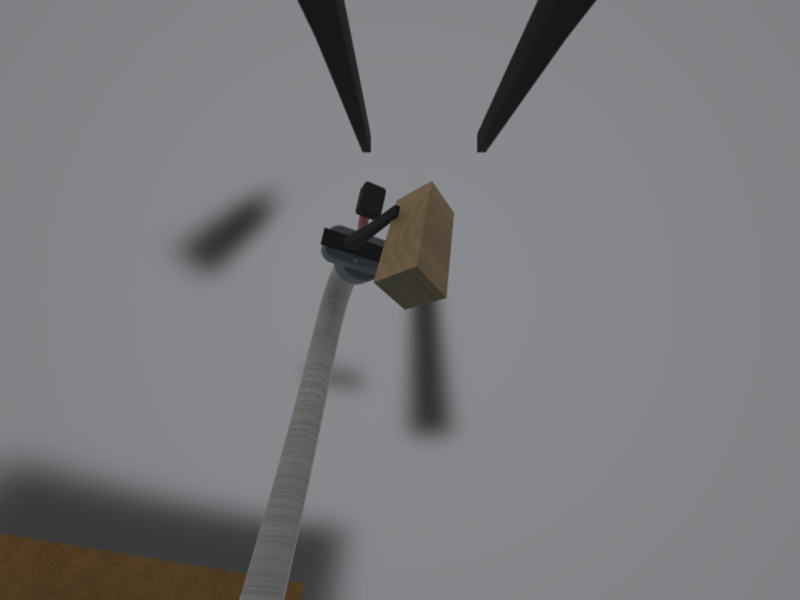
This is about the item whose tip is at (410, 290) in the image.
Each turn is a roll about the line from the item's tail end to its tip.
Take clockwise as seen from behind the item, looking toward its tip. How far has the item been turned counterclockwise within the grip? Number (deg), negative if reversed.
25
